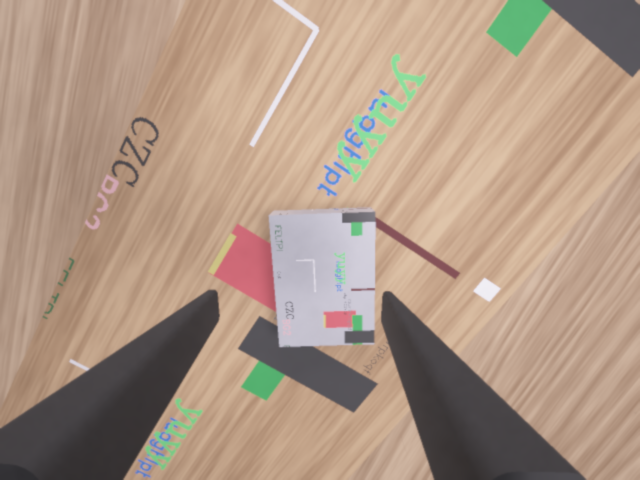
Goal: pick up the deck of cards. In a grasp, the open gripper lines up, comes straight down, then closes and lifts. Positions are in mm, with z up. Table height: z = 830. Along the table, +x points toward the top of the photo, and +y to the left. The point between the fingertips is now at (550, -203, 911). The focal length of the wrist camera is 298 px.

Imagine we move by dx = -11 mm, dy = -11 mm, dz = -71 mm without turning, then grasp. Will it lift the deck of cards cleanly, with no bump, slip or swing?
Yes.

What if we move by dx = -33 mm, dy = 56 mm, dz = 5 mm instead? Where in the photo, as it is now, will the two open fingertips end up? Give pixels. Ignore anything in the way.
(104, 371) and (261, 373)

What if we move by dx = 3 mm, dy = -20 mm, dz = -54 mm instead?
(279, 260) and (397, 261)

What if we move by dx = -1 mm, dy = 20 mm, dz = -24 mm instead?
(197, 286) and (336, 287)
